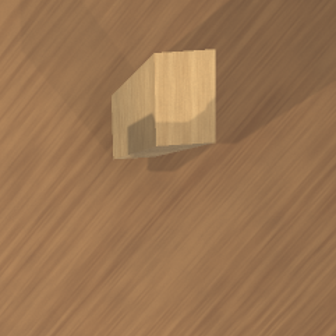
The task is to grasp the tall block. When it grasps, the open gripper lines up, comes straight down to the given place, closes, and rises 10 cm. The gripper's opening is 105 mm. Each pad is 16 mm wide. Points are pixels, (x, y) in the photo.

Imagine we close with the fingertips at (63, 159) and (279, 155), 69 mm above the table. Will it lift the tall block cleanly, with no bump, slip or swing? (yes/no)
yes
